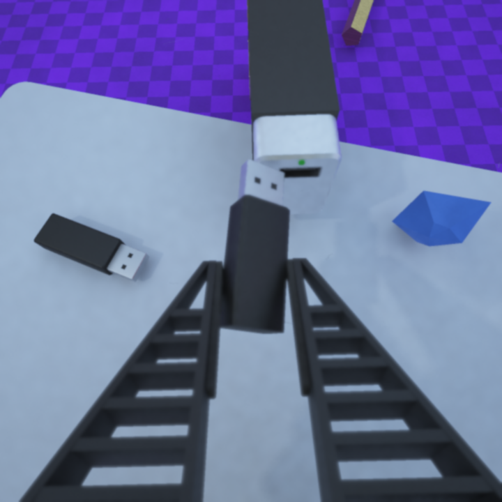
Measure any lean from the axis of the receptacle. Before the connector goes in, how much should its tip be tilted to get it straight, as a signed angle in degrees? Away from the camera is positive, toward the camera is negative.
+2.2°
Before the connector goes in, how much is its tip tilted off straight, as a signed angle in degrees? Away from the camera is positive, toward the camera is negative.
-2.2°
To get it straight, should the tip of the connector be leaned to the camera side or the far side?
Lean it 2.2° to the far side.
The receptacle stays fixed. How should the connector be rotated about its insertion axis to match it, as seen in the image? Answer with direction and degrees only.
counterclockwise 30.5 degrees
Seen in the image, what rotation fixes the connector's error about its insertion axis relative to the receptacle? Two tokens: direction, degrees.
anticlockwise 30.5
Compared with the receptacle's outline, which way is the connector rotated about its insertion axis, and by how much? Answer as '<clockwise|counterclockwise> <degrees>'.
clockwise 30.5
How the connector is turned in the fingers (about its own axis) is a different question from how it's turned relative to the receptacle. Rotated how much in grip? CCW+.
-30.3°
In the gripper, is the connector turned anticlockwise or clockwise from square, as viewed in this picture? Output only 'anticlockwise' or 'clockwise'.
clockwise
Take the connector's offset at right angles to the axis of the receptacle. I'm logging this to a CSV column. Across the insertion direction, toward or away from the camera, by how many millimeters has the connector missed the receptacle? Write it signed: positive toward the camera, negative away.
7.3
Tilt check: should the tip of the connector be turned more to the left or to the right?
left
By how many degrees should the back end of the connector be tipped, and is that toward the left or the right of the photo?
6.3°, toward the right.
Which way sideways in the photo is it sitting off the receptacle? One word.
left
